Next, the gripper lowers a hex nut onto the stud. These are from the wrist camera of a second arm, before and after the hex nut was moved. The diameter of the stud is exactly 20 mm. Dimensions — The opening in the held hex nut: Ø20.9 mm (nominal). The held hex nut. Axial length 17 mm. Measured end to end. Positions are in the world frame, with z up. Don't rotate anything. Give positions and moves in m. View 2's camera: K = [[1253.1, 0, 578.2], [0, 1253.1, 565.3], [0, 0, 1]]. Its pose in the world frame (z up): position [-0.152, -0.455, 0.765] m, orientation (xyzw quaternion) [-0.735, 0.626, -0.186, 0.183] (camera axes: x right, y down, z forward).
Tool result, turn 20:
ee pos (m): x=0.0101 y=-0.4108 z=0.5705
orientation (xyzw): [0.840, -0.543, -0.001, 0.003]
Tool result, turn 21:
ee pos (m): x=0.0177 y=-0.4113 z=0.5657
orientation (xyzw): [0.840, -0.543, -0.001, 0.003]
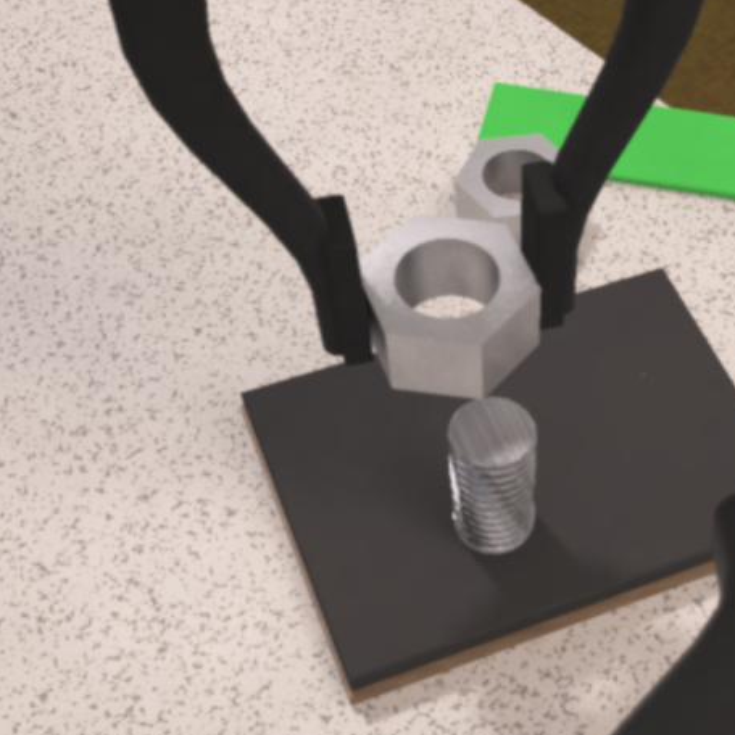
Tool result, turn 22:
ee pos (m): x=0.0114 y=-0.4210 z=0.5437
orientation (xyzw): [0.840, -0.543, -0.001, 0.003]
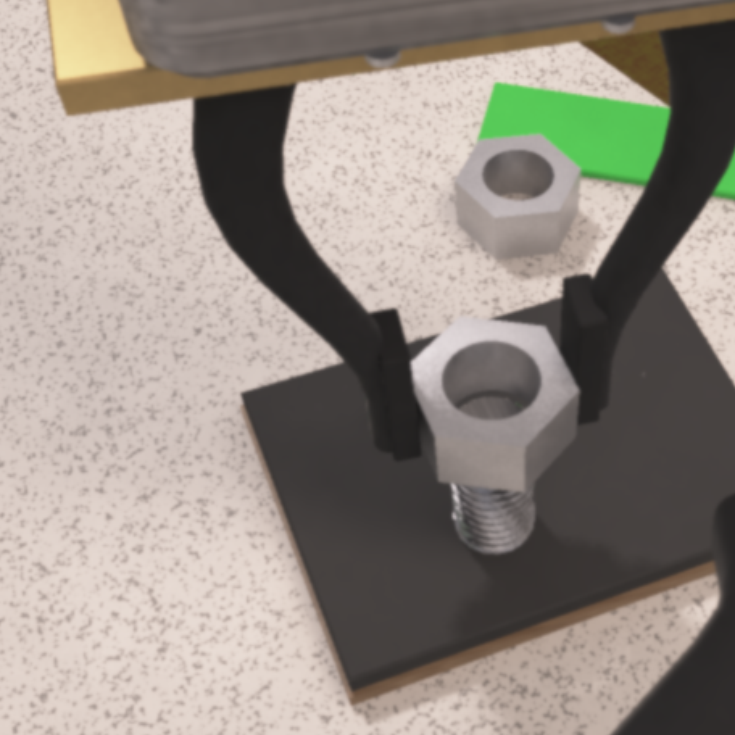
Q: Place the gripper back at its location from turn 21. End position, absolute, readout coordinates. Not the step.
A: x=0.0177 y=-0.4113 z=0.5657
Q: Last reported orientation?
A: [0.840, -0.543, -0.001, 0.003]
